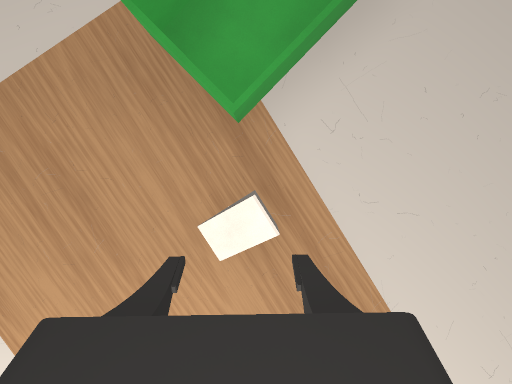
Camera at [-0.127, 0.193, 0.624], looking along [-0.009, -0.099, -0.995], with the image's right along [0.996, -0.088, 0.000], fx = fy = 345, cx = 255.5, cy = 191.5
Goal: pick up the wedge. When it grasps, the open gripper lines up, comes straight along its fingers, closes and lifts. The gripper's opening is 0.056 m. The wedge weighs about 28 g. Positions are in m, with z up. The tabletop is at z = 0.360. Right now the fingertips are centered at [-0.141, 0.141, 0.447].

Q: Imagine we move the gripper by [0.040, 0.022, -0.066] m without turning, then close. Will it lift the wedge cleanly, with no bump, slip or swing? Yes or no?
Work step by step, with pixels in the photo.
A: Open fingertips: [256, 197] and [335, 196]
Their height above the table: 0.021 m
Way in: a finger hits the wedge at [255, 206].
Answer: No
